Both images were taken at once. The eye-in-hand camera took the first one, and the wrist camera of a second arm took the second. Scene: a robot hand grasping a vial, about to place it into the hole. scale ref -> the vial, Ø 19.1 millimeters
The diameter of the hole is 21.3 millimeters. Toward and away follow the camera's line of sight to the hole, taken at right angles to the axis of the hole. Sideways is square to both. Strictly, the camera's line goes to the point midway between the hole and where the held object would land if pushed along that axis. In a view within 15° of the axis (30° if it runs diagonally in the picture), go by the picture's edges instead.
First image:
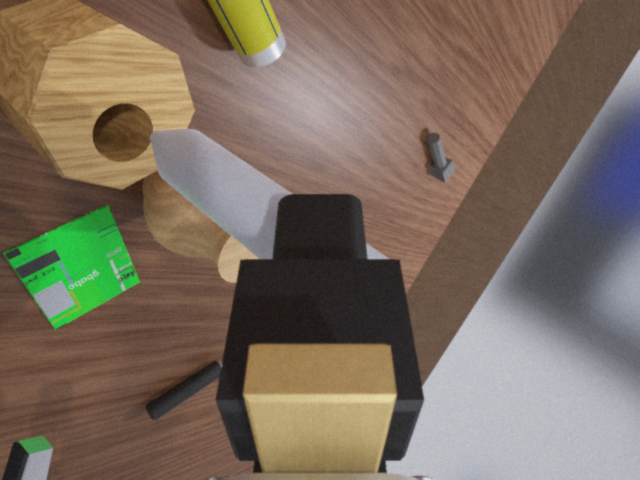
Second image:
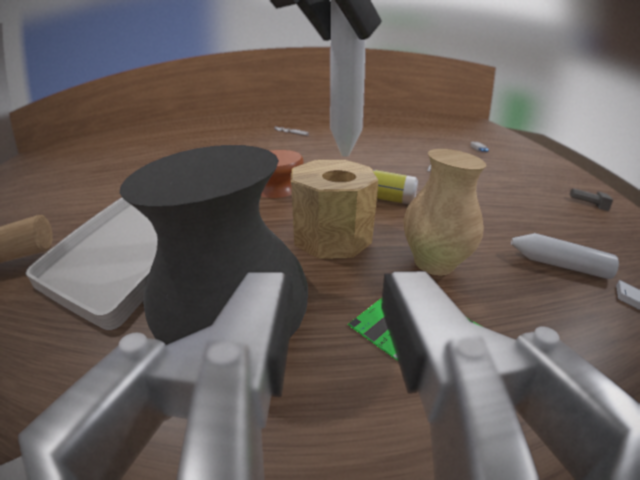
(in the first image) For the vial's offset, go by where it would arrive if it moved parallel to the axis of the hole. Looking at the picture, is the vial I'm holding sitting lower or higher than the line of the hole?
higher
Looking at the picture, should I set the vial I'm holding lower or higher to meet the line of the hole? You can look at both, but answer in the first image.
lower
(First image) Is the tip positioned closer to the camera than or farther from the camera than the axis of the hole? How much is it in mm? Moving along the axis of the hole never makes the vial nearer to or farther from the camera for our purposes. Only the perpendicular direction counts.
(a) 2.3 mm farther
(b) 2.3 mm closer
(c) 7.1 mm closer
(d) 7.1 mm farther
a
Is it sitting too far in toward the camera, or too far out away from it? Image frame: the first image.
Too far out away from it
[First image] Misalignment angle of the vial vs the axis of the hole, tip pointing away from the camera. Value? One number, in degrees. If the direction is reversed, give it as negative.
0
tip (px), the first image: (156, 136)
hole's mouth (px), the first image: (124, 133)
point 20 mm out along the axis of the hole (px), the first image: (153, 156)
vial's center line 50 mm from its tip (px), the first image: (247, 204)
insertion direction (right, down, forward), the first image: [-0.70, -0.50, 0.51]
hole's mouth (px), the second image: (339, 176)
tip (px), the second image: (345, 155)
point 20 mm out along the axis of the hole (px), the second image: (340, 144)
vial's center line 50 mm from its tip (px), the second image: (347, 73)
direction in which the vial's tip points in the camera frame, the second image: [0.00, 0.84, 0.55]
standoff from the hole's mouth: 11.8 mm
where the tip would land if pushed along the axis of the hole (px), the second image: (344, 173)
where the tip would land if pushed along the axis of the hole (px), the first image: (139, 124)
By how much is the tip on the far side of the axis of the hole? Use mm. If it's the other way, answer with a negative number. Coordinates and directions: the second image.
+5.4
